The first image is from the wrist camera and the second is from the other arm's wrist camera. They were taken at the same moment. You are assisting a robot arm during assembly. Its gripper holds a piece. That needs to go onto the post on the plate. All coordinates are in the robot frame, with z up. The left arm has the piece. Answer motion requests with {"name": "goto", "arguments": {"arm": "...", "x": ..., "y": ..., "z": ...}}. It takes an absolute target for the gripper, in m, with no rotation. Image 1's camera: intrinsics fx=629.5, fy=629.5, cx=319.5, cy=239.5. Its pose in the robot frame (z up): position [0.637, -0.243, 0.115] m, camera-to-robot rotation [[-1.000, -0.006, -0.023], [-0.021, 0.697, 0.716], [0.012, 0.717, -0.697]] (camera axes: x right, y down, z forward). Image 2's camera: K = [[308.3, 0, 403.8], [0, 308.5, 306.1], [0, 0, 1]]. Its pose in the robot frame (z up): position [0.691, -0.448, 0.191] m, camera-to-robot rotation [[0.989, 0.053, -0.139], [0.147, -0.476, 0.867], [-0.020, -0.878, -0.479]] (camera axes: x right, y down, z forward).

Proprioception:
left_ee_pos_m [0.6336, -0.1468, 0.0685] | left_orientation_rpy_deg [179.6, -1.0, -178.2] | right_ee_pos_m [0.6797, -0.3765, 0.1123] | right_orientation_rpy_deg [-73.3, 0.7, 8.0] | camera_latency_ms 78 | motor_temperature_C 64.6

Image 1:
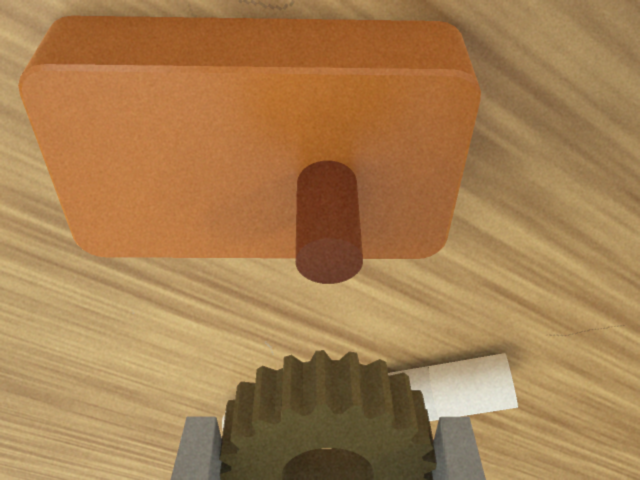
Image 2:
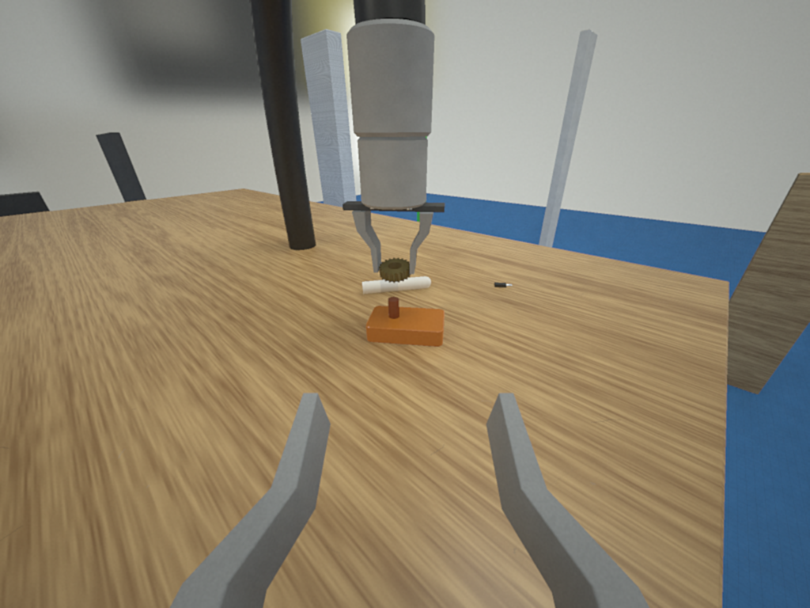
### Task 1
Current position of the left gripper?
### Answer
[0.6336, -0.1468, 0.0685]

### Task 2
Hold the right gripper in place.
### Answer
{"name": "goto", "arguments": {"arm": "right", "x": 0.6797, "y": -0.3765, "z": 0.1123}}
